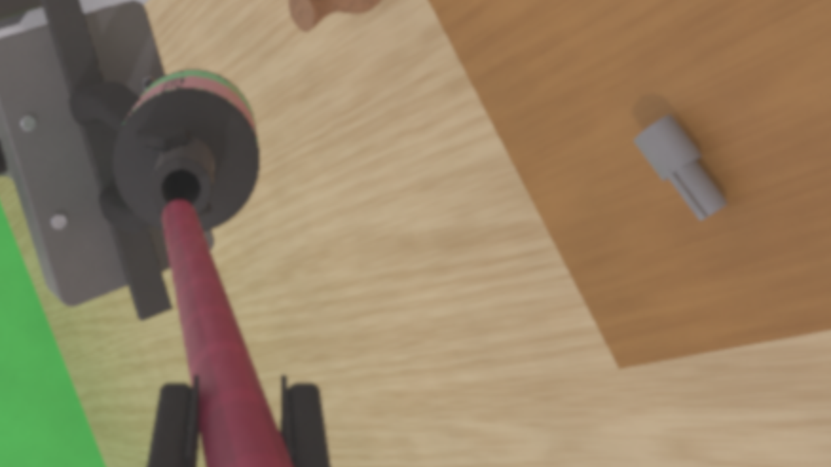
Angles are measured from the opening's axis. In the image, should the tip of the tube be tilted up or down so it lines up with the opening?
up
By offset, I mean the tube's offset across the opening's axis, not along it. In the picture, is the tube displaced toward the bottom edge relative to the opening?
Yes
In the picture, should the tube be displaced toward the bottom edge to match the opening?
No
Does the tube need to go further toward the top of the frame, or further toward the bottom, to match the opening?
Further toward the top
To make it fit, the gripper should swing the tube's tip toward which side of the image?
Right
